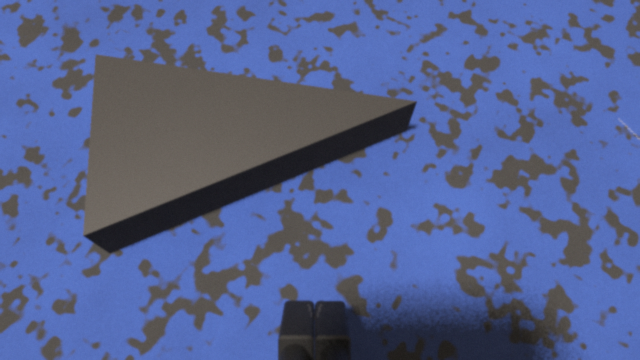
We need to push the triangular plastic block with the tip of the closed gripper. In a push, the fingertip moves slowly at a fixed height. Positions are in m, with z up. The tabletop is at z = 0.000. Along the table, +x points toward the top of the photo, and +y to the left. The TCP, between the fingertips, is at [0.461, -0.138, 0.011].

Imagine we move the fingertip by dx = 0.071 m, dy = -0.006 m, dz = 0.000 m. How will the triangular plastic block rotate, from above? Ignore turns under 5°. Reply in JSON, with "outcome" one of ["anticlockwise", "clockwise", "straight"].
{"outcome": "anticlockwise"}
